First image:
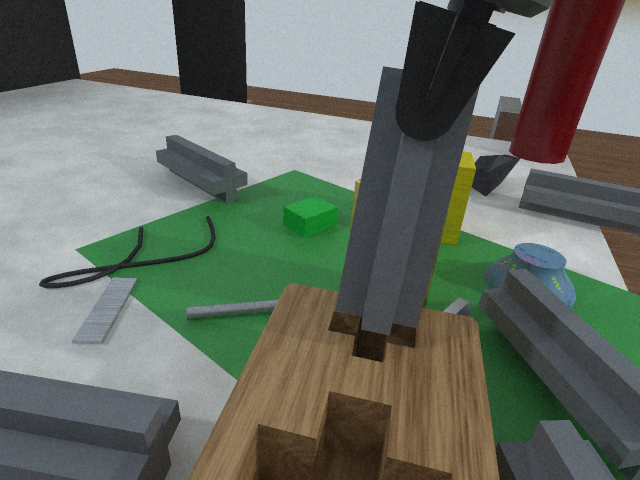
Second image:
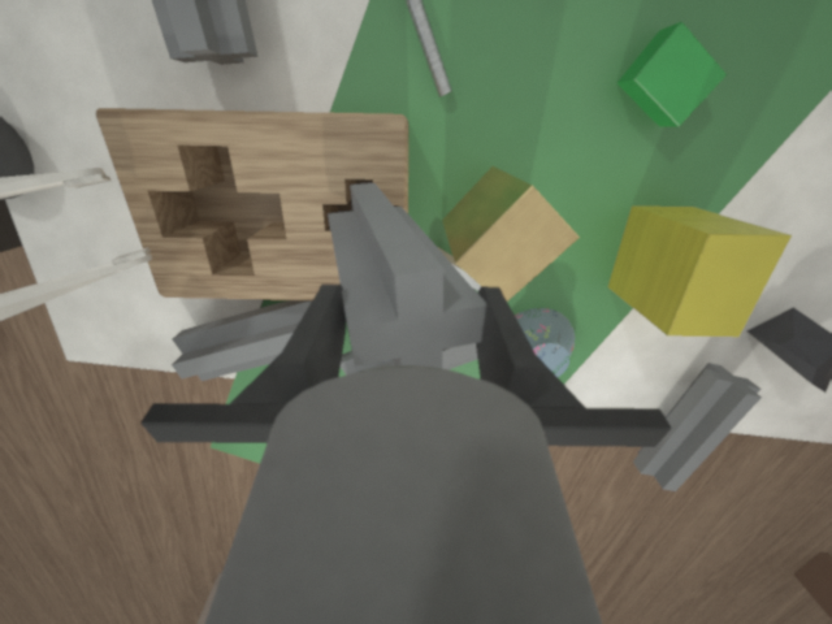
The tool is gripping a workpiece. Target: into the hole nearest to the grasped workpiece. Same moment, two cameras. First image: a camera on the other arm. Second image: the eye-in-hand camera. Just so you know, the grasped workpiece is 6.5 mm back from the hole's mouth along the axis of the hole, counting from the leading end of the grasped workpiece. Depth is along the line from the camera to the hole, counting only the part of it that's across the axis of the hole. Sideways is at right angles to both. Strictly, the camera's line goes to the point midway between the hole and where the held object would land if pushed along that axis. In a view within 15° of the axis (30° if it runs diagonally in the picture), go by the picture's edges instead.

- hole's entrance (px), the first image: (372, 328)
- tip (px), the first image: (375, 313)
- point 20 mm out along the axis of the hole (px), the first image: (377, 297)
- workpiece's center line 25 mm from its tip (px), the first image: (385, 268)
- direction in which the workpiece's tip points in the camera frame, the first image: [-0.16, 0.95, 0.28]
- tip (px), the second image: (366, 221)
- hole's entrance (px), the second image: (360, 218)
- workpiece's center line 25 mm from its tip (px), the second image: (373, 236)
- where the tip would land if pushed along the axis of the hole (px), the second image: (368, 219)
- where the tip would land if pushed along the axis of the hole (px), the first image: (374, 323)
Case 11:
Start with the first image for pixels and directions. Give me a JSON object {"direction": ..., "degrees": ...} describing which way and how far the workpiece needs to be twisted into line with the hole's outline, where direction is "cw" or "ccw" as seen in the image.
{"direction": "cw", "degrees": 3.5}
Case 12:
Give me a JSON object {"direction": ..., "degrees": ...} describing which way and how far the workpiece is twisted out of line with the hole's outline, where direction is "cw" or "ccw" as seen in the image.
{"direction": "ccw", "degrees": 3.5}
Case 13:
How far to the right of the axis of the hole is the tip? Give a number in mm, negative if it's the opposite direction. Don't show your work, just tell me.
0.3
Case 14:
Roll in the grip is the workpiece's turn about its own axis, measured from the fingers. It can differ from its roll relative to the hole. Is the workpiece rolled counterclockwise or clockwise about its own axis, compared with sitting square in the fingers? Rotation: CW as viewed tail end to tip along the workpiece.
counterclockwise
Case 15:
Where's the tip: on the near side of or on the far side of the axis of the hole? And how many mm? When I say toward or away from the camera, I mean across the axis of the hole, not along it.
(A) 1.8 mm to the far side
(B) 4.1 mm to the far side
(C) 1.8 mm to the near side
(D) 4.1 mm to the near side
B
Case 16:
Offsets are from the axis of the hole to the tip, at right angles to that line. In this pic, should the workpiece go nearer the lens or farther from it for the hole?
Nearer
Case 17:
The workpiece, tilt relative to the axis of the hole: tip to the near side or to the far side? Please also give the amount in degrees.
14.6° to the near side
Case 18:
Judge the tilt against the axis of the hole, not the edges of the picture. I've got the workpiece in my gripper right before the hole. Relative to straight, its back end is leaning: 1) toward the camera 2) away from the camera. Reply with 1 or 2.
2
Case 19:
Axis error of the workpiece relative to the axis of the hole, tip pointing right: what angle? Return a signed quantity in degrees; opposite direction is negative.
-3.3
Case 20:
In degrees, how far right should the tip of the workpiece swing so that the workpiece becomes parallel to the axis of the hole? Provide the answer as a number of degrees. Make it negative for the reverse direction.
3.3
